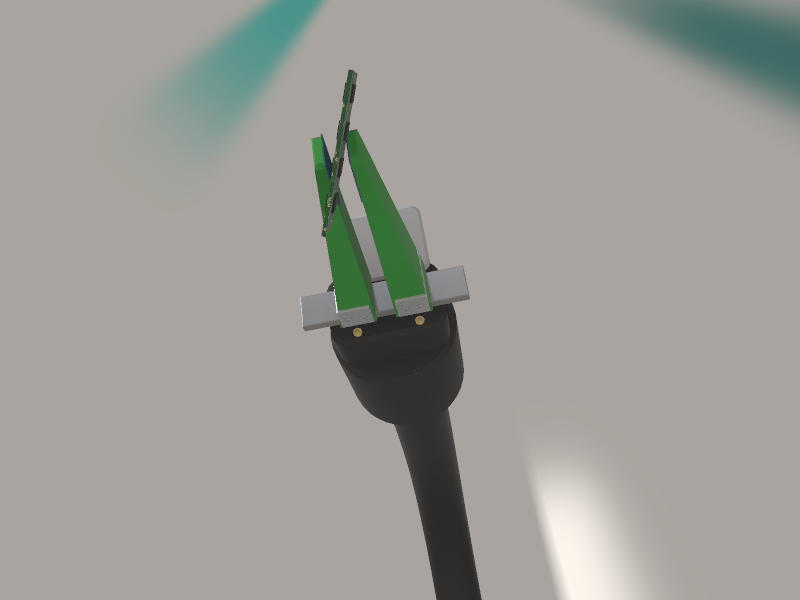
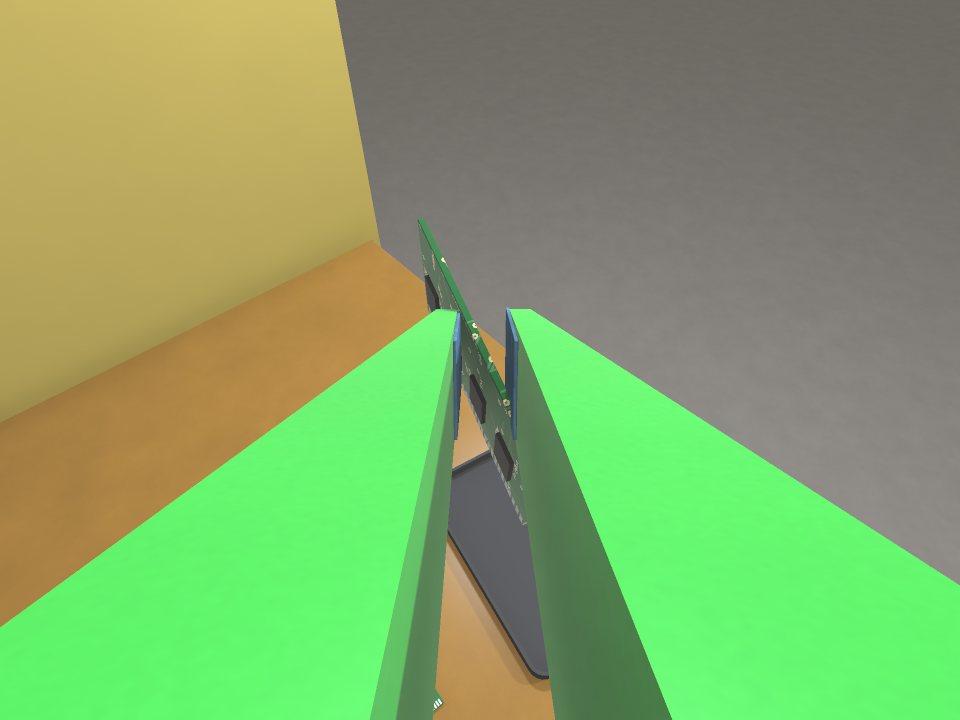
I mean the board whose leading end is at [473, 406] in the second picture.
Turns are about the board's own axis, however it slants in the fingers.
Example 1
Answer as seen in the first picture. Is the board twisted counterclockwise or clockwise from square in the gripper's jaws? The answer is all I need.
Clockwise

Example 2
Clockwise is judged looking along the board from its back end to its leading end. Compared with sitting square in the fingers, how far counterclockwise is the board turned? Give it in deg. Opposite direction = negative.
22.1

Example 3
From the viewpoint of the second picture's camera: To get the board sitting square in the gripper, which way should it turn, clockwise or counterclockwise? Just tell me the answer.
Clockwise
